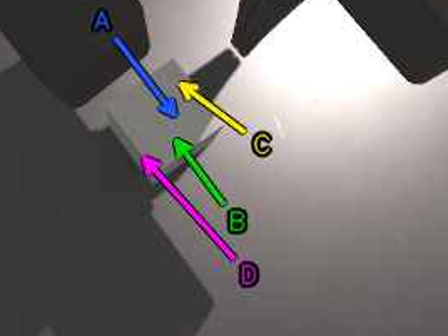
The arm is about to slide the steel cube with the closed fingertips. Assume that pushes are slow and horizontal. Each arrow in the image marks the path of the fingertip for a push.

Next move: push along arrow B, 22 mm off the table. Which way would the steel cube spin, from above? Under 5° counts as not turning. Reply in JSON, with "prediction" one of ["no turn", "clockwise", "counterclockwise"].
{"prediction": "no turn"}
